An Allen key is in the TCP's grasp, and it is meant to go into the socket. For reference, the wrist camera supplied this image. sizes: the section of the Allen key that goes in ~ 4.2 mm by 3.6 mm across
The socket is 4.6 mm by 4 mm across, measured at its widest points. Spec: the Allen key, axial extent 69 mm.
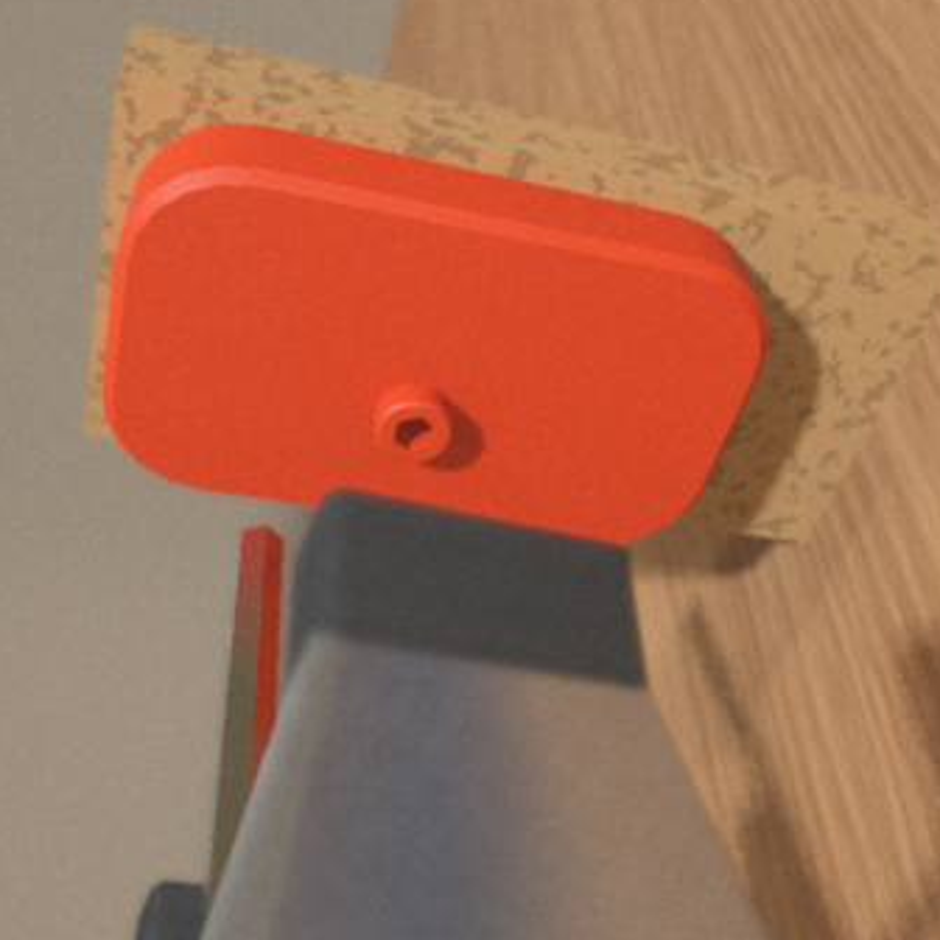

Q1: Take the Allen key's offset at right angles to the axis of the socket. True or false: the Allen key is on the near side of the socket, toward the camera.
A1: True
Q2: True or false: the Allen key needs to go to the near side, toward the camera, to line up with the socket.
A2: False
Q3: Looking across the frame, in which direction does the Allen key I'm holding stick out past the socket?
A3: To the left.
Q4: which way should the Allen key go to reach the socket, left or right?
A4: right
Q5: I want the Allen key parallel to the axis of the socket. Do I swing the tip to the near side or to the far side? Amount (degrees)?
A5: near side, 10°
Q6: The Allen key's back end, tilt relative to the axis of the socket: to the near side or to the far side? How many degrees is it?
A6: near side, 10°
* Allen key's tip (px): [260, 542]
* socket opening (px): [414, 434]
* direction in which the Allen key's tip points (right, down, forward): [-0.14, -0.48, 0.87]
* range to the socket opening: 12.9 cm
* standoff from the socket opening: 19 mm
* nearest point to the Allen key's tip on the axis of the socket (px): [422, 562]
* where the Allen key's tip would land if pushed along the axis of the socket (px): [271, 412]
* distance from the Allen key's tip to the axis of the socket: 14 mm
